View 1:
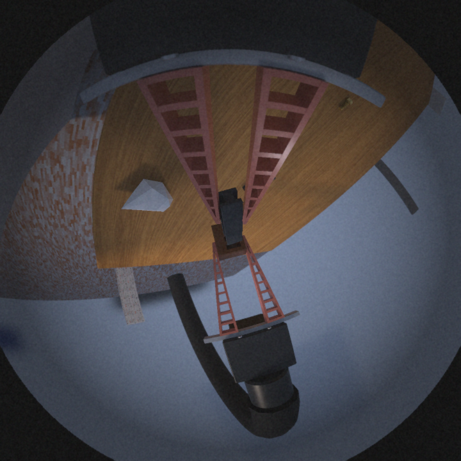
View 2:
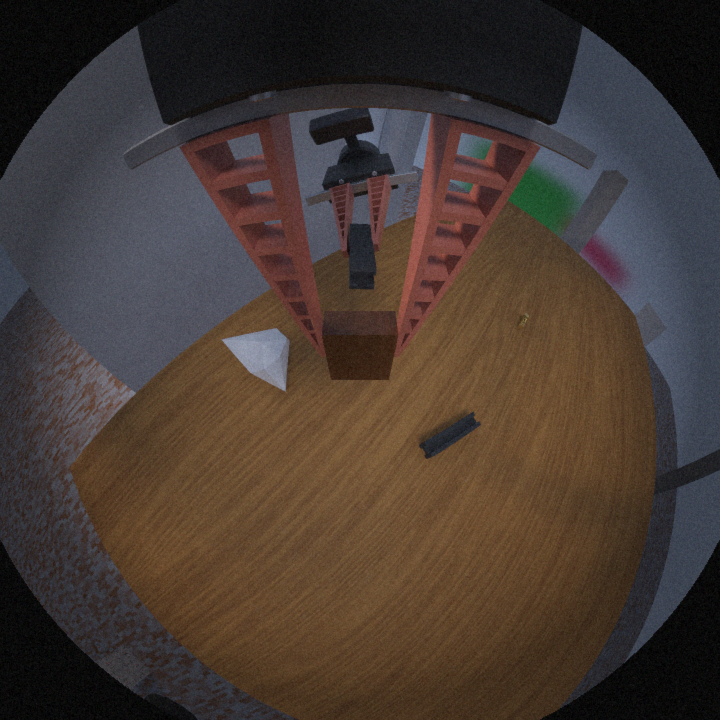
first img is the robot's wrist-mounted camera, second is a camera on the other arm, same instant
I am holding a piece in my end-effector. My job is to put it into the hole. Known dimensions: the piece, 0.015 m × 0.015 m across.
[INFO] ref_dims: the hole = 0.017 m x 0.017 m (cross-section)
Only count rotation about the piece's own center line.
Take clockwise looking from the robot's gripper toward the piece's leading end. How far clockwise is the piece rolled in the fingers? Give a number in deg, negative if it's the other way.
-19

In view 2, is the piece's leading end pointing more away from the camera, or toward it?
toward

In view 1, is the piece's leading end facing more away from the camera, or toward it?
away

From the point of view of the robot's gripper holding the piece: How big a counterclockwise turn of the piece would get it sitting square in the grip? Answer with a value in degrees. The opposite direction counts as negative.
-19

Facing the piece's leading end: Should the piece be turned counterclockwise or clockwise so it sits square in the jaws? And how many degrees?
counterclockwise, 19°
